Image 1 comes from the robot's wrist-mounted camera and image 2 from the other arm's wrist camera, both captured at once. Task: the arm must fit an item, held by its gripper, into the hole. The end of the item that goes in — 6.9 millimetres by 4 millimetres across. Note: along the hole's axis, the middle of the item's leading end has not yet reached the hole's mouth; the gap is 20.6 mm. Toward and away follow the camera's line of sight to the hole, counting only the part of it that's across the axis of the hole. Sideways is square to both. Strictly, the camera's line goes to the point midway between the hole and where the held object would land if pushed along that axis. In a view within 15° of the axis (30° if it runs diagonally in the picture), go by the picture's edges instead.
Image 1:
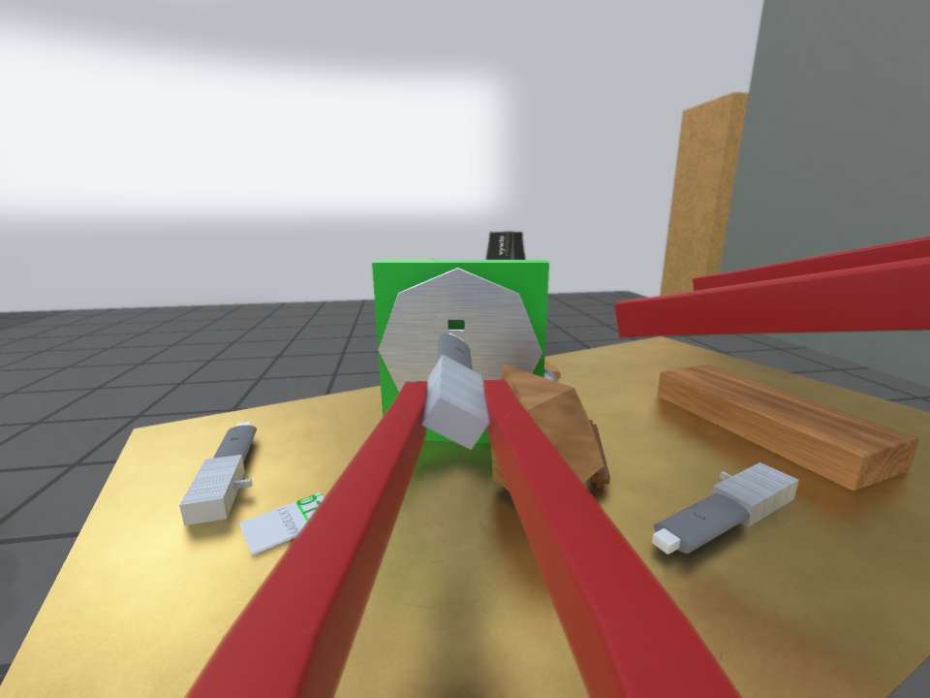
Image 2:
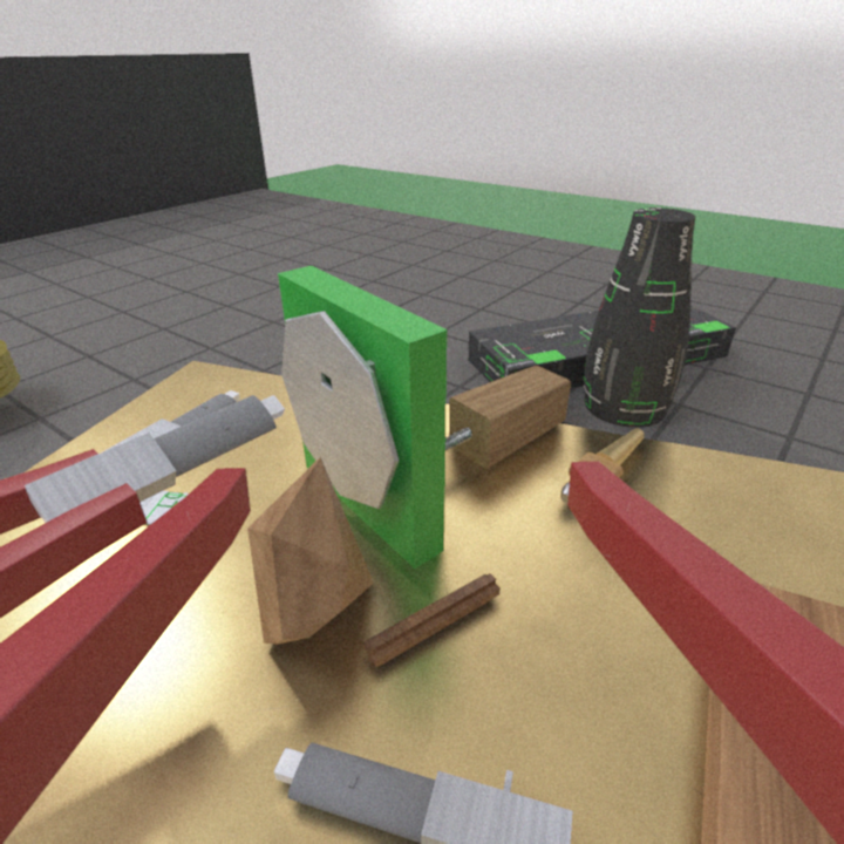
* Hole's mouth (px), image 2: (326, 381)
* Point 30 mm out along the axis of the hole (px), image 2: (251, 407)
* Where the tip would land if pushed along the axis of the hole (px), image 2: (328, 386)
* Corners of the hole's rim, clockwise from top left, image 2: (319, 371), (330, 379), (332, 391), (321, 383)

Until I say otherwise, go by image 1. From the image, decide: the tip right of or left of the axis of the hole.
Right
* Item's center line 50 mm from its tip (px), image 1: (455, 383)
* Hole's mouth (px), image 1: (456, 325)

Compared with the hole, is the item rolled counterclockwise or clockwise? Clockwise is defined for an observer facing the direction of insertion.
Clockwise

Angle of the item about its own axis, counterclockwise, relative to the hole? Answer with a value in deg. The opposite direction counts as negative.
-31
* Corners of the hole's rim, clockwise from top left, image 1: (448, 319), (464, 320), (464, 330), (448, 329)

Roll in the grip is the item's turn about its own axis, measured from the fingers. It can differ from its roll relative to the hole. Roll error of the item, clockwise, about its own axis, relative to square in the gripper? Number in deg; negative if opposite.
+31
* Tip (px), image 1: (454, 340)
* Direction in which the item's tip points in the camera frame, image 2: [0.70, -0.41, 0.59]
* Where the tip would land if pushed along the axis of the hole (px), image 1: (459, 328)
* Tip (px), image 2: (278, 405)

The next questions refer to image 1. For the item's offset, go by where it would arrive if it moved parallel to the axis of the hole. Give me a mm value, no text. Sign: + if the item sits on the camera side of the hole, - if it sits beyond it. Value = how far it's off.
-0.9

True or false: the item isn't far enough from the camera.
False
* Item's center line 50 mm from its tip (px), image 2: (140, 469)
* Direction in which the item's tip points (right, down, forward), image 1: [-0.03, -0.31, 0.95]
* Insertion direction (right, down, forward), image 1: [0.09, -0.29, 0.95]

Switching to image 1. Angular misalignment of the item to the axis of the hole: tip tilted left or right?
Left

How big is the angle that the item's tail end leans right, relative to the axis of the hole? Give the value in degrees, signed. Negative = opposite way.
+7
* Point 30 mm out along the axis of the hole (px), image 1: (448, 342)
